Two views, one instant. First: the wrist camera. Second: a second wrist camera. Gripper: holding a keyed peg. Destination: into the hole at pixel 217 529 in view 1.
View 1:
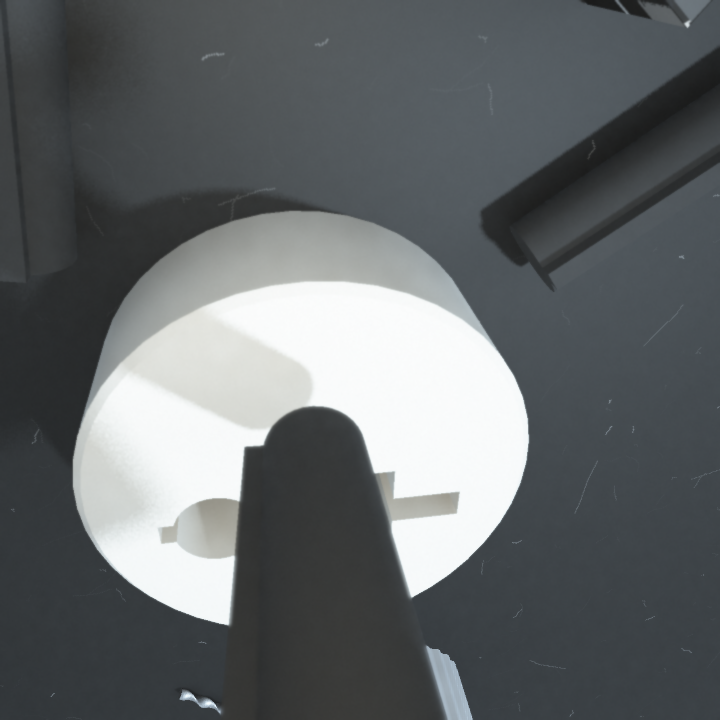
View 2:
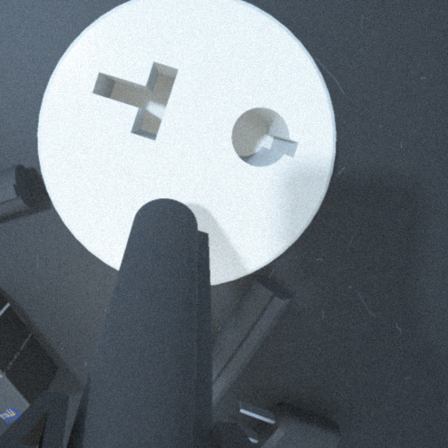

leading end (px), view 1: (314, 453)
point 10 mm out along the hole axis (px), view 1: (216, 570)
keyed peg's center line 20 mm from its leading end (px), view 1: (323, 523)
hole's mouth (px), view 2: (260, 137)
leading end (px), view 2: (165, 227)
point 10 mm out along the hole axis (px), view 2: (268, 139)
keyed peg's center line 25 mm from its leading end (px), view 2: (156, 286)
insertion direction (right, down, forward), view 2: [0.10, -0.14, 0.99]
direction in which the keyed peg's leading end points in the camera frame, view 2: [0.13, -0.37, 0.92]
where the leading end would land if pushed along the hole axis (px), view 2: (166, 214)
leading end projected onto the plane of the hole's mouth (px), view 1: (305, 400)
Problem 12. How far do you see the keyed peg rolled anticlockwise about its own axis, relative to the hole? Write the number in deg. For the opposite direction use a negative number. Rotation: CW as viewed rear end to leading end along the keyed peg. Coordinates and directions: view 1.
0.0
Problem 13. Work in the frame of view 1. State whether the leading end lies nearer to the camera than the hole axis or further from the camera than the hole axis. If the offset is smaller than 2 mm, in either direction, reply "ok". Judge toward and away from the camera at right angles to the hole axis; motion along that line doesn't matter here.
nearer
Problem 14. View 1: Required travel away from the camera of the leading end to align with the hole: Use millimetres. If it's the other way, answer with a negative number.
30
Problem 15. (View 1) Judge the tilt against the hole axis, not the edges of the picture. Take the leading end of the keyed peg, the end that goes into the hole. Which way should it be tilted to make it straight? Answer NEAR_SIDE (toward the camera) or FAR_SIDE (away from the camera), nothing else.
NEAR_SIDE
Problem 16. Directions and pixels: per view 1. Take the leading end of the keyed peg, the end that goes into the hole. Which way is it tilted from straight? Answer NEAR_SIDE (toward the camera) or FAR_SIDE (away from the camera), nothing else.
FAR_SIDE
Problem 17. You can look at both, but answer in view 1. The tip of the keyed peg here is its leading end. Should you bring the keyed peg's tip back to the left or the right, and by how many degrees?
The left, 2.7°
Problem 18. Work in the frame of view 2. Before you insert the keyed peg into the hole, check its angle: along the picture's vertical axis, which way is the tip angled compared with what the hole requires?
Up
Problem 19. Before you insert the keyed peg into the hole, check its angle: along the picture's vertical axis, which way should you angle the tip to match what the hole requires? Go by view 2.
Down
